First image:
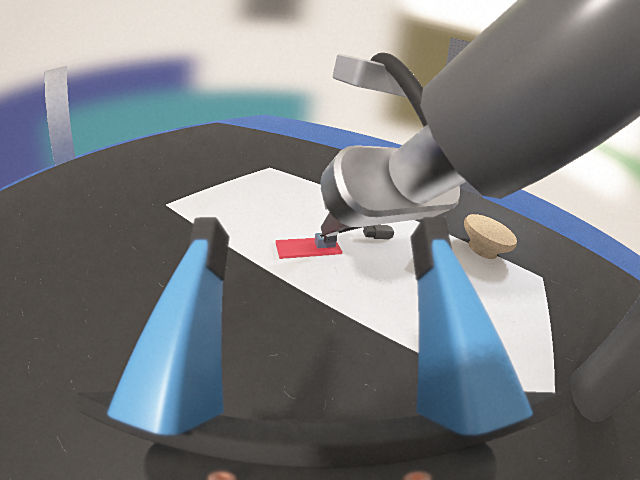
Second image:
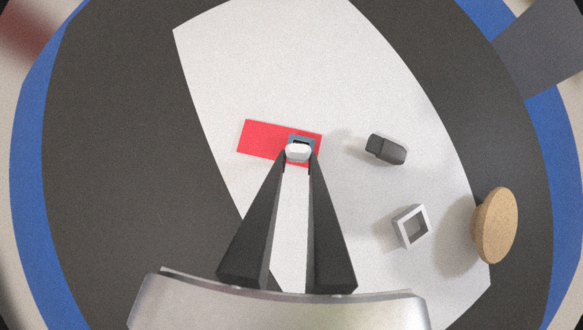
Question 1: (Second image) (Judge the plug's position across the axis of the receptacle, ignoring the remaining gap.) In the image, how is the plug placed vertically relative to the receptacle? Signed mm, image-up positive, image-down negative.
-14.2 mm

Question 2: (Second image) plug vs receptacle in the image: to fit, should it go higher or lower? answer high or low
high

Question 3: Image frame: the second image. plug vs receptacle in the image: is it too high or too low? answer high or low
low

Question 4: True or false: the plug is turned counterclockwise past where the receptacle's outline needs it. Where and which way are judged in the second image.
True

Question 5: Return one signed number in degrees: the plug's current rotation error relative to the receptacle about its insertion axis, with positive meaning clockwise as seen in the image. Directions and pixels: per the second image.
-8

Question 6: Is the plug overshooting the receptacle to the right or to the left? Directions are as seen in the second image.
left

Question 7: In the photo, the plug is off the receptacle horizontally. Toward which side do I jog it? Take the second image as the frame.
The right side
